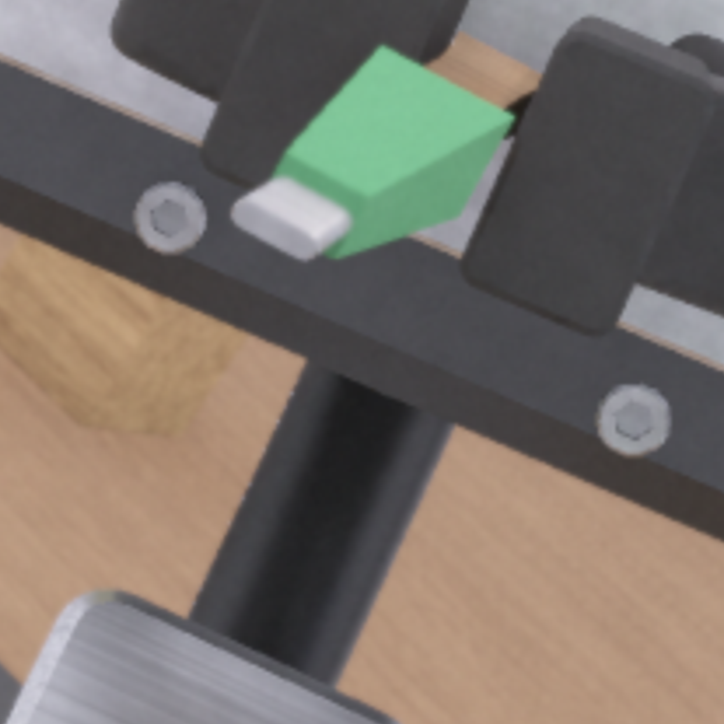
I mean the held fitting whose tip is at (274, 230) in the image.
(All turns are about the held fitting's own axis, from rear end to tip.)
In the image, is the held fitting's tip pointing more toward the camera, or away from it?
Toward
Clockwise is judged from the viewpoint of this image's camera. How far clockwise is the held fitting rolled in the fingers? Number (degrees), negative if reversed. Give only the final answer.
5
